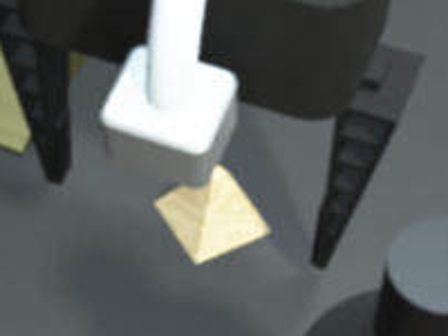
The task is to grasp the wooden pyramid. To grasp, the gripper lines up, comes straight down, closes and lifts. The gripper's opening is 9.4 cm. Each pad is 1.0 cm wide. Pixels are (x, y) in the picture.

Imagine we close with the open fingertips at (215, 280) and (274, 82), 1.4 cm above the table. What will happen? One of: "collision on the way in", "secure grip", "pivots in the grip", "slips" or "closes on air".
slips
